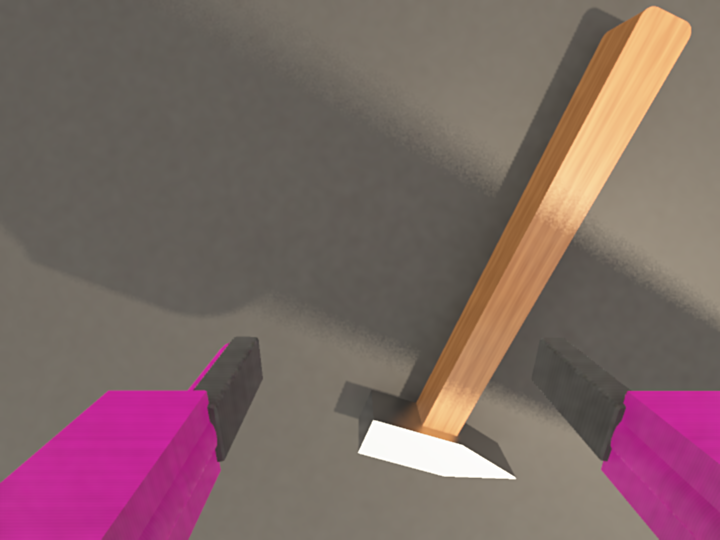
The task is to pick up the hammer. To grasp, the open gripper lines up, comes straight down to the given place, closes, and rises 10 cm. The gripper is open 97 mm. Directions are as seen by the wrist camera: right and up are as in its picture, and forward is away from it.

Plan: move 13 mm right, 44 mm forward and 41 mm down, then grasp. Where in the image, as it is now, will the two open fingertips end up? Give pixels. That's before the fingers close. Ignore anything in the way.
[316, 414] and [508, 414]

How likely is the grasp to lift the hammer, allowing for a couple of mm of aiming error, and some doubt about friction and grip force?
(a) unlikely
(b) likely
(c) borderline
b

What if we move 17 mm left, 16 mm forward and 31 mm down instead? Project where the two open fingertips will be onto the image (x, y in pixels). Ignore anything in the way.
[231, 423] and [468, 423]

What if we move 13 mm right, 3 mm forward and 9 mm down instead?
[300, 382] and [566, 382]
